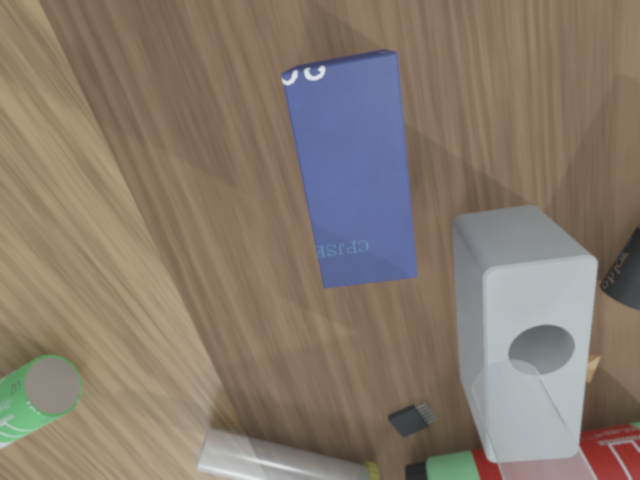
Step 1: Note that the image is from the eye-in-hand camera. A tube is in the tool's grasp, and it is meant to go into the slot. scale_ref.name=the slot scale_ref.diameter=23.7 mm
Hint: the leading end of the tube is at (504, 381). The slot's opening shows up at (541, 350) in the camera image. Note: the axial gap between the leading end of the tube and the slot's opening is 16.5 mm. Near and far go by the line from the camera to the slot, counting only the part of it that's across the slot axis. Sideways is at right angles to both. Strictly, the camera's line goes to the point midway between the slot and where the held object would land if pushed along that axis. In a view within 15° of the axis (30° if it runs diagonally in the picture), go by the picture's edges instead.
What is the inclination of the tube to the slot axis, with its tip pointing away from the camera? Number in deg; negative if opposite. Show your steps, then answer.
Tip at (504, 381)
30 mm back along its center line: (542, 465)
If it were straight, that would be at (540, 460)
The difference has a component of 6.4 px away from the camera
At about 2.55 px/mm, that's 6.4 / 2.55 = 2.5 mm
Its back end leans asin(2.5 / 30) = 5° that way, so its tip points towards the camera
=> -5
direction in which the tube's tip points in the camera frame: [0.02, -0.50, 0.87]
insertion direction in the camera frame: [0.05, -0.43, 0.90]
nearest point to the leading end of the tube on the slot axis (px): (561, 382)
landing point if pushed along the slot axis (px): (489, 349)
